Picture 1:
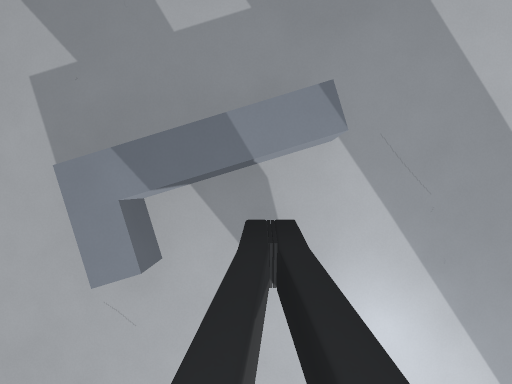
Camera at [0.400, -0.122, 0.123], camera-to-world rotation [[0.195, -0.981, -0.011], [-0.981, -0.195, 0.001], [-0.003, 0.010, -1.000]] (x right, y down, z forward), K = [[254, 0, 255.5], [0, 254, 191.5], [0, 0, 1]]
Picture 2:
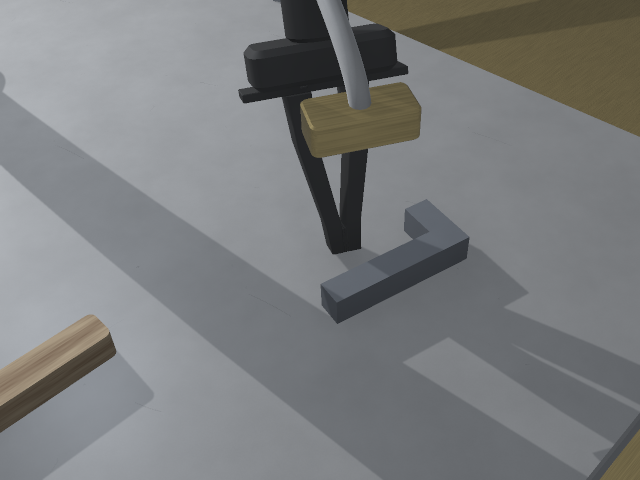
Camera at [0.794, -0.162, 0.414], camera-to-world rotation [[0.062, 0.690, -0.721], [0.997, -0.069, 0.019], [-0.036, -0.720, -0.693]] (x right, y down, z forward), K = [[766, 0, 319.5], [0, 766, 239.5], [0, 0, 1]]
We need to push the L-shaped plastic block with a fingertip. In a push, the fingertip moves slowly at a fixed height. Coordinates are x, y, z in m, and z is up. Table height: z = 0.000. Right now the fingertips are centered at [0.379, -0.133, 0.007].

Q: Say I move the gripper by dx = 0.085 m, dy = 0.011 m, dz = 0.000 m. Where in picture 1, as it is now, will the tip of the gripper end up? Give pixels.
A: [284, 51]

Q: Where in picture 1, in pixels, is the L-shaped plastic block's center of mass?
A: [187, 170]

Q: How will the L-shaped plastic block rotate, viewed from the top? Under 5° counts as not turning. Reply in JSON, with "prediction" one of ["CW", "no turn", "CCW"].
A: {"prediction": "CCW"}
